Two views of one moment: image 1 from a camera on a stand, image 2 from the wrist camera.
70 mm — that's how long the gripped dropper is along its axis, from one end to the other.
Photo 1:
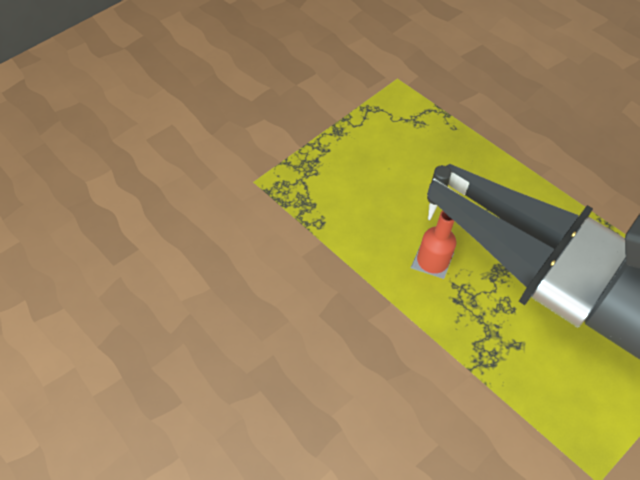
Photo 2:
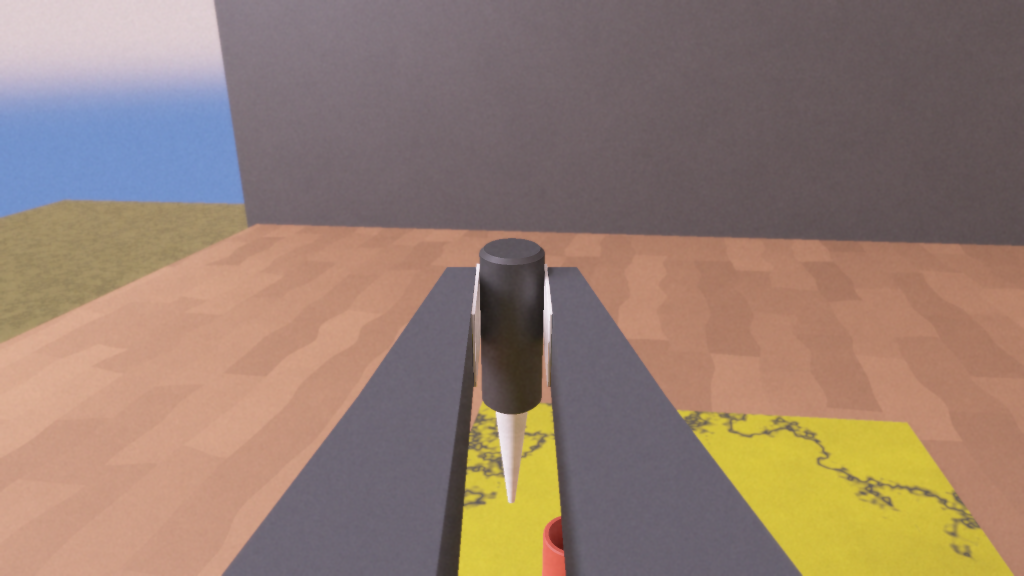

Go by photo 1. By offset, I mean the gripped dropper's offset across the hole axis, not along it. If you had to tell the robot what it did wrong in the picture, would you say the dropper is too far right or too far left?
I'd say it's too far left.
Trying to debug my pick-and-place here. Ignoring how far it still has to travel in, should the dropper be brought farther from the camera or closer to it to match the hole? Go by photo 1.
Farther
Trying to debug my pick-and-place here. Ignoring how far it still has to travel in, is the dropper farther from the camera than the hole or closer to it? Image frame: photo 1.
Closer
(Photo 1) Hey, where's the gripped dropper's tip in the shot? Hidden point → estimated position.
(429, 219)
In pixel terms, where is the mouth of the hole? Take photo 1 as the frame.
(448, 215)
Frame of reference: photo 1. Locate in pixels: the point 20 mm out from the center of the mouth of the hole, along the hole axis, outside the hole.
(452, 202)
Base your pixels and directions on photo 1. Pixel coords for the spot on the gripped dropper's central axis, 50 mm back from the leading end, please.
(438, 185)
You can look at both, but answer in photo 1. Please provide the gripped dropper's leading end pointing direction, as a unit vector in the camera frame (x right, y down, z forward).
[-0.04, 0.54, 0.84]
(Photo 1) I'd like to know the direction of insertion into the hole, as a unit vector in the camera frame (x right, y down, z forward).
[-0.05, 0.53, 0.85]
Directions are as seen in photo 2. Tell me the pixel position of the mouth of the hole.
(572, 534)
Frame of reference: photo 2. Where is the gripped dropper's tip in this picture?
(511, 500)
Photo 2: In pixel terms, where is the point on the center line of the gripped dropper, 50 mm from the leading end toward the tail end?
(511, 329)
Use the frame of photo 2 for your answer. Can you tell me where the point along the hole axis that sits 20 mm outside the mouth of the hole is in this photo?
(575, 468)
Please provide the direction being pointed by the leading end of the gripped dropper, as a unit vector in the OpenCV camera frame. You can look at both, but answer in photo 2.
[0.00, 0.91, 0.41]
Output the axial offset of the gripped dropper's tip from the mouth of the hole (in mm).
1.1 mm
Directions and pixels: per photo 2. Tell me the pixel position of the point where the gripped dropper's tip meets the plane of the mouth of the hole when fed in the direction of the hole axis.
(511, 504)
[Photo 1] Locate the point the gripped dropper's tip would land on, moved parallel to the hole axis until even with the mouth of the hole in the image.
(429, 219)
